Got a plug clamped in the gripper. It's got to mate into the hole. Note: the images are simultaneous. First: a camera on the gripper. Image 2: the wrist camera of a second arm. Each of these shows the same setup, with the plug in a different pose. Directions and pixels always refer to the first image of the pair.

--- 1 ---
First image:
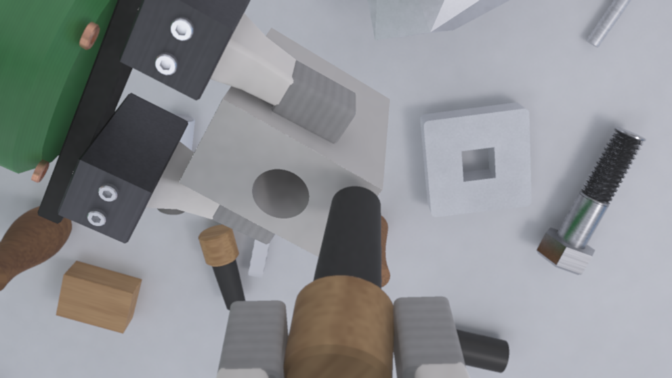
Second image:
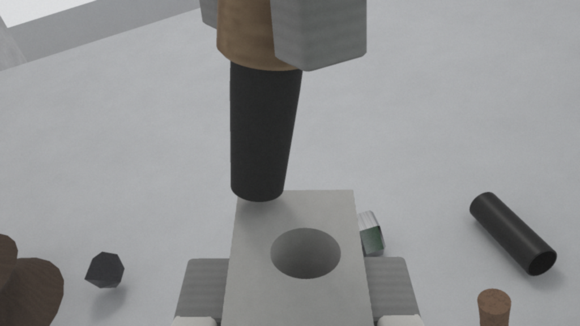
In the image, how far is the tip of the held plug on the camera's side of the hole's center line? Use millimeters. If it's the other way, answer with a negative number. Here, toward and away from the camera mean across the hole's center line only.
4.7

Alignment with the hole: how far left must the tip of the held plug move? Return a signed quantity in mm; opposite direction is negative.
17.1

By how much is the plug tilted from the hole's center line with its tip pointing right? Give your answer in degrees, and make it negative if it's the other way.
-2

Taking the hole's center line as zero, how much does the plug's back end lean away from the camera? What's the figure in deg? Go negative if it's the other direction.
7
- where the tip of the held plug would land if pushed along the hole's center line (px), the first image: [357, 195]

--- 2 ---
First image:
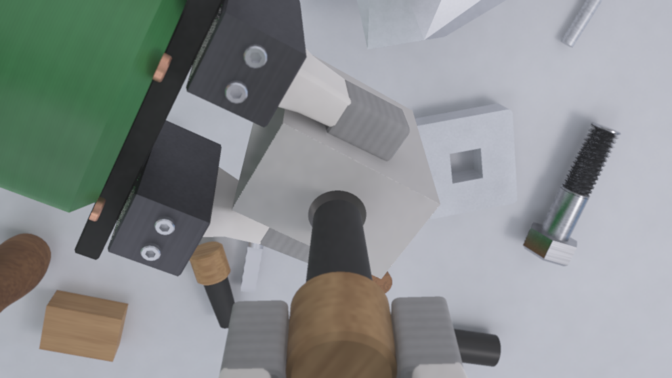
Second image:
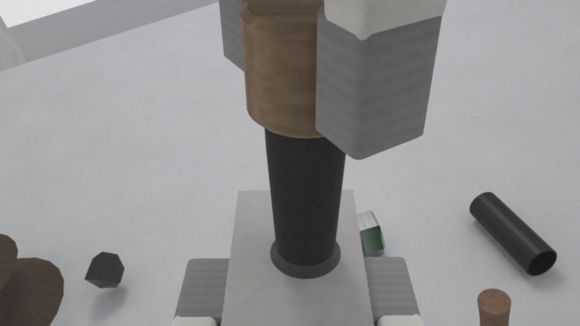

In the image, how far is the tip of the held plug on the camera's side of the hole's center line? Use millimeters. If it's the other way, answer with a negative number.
0.0

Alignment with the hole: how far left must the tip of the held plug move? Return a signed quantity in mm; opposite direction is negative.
0.0

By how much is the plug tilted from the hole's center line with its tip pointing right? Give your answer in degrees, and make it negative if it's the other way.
0

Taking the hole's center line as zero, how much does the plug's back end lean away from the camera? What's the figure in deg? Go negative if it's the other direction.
0
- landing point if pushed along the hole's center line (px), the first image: [337, 215]

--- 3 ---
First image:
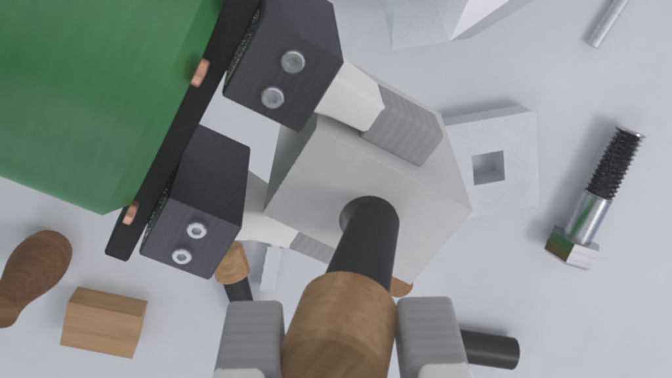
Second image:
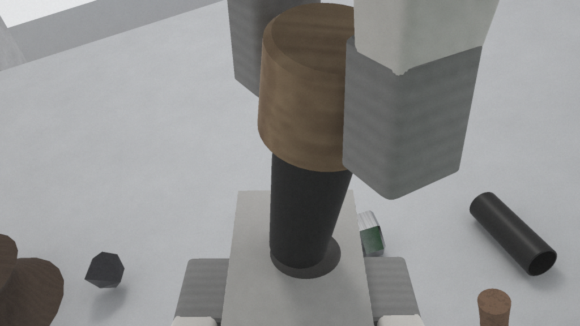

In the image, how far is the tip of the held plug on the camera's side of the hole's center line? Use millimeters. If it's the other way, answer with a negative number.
0.5

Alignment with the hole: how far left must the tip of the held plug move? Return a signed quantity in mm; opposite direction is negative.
1.5

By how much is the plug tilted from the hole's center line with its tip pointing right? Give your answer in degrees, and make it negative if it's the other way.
12

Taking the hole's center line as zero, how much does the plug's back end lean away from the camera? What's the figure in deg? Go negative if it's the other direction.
-1
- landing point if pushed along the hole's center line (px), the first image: [375, 218]
